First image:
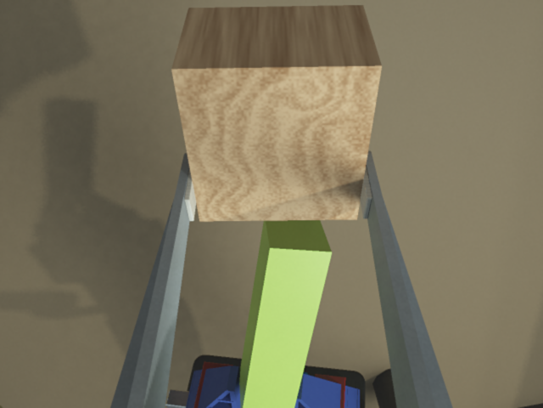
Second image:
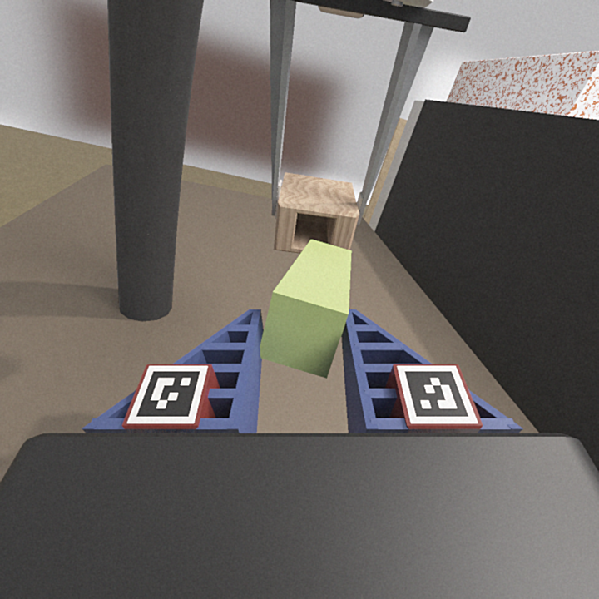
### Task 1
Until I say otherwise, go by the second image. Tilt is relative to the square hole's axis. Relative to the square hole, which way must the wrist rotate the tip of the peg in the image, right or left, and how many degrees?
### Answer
Left, 6 degrees
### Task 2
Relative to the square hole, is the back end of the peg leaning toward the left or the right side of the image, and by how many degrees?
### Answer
Toward the left side, 6 degrees
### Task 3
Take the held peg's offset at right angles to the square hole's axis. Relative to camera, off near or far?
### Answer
Far
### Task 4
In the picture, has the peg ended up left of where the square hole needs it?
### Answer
No
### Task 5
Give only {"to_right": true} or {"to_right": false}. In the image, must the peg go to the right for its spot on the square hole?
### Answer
{"to_right": false}
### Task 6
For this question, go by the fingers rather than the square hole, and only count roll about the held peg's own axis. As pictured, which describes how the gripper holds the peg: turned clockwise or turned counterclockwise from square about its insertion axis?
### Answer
It's held turned clockwise from square.
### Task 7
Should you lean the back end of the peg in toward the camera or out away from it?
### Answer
away
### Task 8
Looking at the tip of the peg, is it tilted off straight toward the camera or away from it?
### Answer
Away
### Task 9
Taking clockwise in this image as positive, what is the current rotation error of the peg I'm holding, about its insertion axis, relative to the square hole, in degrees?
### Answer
+5°
